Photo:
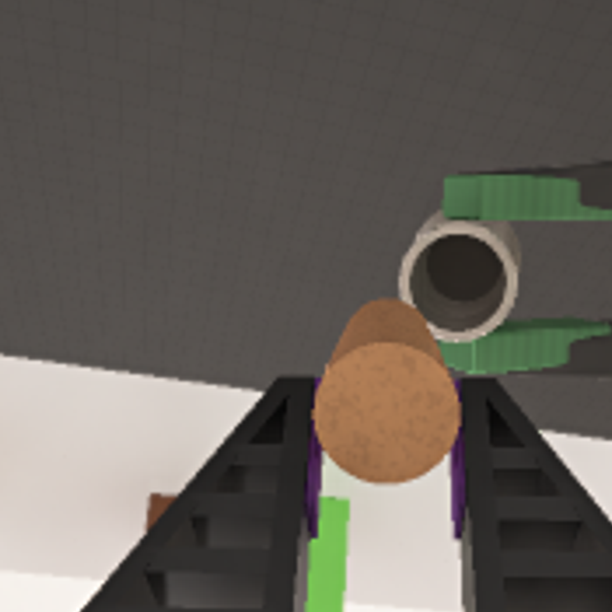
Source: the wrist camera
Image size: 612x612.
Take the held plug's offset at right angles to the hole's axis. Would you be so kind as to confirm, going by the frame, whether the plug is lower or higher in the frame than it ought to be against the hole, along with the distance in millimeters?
Lower, 8.1 mm
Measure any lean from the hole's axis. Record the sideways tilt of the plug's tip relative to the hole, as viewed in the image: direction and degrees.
Left, 6°
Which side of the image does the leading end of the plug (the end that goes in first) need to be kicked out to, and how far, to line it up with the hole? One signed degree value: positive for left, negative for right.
-6°
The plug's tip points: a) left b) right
a
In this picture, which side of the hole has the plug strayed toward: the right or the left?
It has strayed toward the left.
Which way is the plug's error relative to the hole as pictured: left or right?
Left
